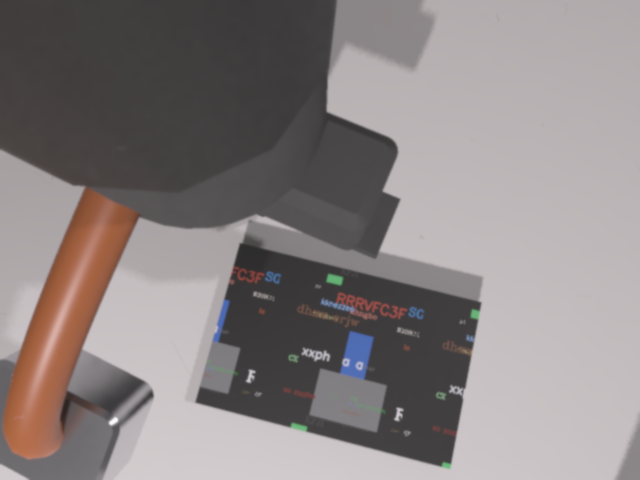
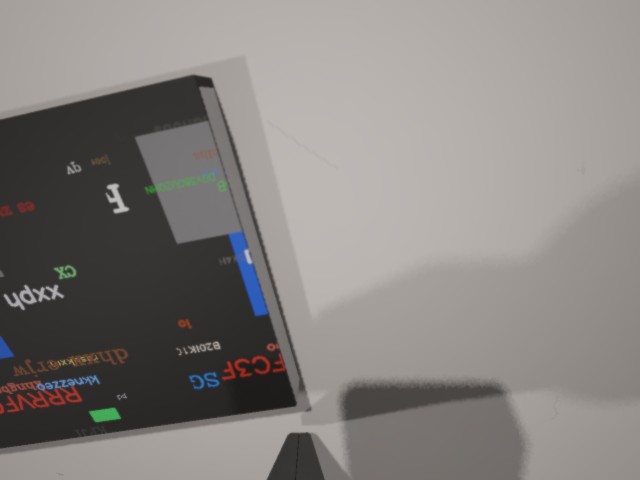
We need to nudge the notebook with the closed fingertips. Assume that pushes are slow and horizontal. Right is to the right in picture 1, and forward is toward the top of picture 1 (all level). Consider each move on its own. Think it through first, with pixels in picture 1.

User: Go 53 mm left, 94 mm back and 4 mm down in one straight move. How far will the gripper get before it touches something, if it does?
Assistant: Path of the gripper's tip: [258, 211] to [154, 389]
Height above the table: 4 mm to 0 mm
After 18 mm, a finger hits the notebook at [247, 245].
Answer: About 18 mm

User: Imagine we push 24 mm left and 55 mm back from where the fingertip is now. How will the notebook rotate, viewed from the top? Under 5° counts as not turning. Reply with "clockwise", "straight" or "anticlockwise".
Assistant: Center of mass: [340, 350]
Path: [258, 211] to [210, 314]
Looking along the push, its line passes 70 mm right of the center of mass.
Pushing on the right turns it counterclockwise.
Answer: anticlockwise

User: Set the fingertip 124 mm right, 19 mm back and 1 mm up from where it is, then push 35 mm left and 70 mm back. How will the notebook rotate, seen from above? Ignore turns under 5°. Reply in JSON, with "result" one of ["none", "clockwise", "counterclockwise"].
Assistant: Center of mass: [340, 350]
Path: [489, 244] to [429, 380]
Looking along the push, its line passes 47 mm left of the center of mass.
Pushing on the left turns it clockwise.
Answer: {"result": "clockwise"}

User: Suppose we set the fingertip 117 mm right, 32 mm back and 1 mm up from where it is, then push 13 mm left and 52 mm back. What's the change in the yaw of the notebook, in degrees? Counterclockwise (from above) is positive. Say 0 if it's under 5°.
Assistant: Center of mass: [340, 350]
Path: [477, 269] to [457, 371]
Looking along the push, its line passes 61 mm left of the center of mass.
Pushing on the left turns it clockwise.
Answer: -21
